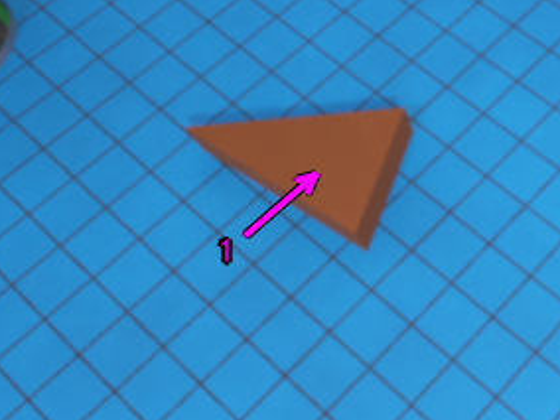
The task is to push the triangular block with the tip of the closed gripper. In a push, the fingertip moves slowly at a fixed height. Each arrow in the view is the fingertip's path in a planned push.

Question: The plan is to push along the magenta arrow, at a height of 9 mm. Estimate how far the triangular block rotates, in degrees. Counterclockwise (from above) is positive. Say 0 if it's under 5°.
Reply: 0
